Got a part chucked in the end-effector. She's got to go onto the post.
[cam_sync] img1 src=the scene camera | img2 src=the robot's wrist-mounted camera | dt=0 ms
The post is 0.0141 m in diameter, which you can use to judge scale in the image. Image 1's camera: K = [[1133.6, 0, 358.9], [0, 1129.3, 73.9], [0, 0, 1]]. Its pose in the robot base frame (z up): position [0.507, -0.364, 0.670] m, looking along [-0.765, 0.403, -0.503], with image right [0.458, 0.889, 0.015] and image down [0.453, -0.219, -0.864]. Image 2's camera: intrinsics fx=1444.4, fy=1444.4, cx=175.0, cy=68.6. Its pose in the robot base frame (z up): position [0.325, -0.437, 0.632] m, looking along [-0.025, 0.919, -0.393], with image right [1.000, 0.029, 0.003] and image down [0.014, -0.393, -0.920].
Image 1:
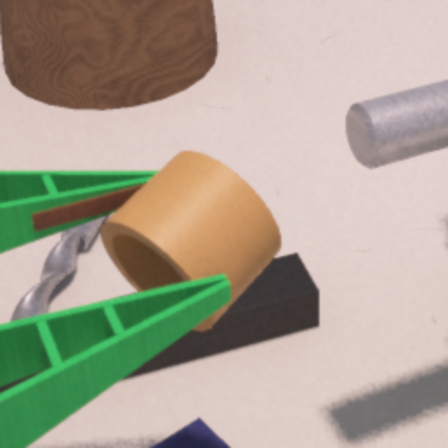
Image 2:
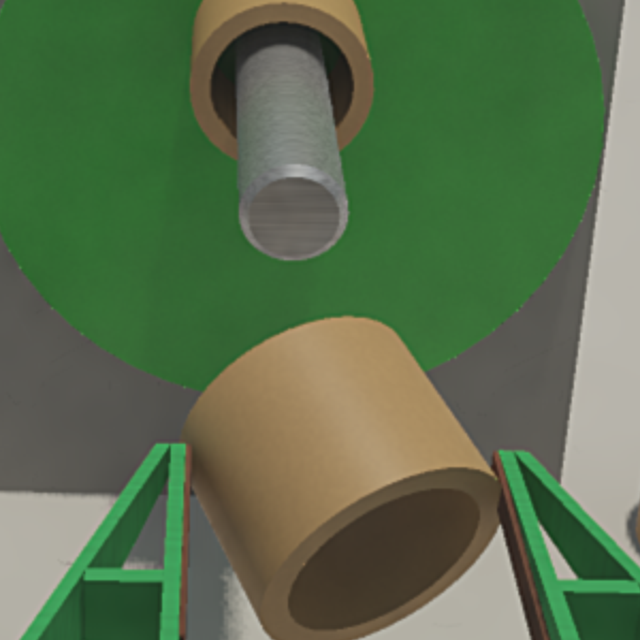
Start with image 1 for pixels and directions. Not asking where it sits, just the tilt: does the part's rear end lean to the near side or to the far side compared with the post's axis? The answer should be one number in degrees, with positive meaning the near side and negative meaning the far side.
+11

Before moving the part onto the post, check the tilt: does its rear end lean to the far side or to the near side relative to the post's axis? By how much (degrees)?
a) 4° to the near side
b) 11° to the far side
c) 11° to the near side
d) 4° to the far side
c
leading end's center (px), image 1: (227, 203)
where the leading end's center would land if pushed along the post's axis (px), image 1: (355, 167)

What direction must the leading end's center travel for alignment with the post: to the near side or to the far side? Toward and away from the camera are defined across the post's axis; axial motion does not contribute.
near side

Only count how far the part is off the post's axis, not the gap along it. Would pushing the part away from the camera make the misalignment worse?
Yes

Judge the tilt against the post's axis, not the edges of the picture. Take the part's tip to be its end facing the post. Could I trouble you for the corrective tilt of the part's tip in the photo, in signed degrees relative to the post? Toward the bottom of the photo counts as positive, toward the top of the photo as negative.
+27°

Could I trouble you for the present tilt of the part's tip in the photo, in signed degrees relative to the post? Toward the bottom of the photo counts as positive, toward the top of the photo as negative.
-27°
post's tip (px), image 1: (357, 137)
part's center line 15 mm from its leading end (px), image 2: (357, 514)
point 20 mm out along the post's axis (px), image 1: (268, 161)
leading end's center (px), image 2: (293, 406)
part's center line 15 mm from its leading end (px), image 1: (176, 255)
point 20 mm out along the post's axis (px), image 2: (302, 302)
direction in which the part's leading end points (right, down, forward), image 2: [-0.39, -0.59, 0.71]
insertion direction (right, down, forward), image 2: [0.03, -0.39, 0.92]
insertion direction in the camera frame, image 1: [0.89, -0.22, 0.40]
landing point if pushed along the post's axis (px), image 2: (283, 273)
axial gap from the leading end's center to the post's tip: 0.029 m
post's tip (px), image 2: (294, 217)

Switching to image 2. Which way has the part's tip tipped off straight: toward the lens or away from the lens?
Toward the lens, by 19°.

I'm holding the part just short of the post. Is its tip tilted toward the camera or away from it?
Toward the camera.
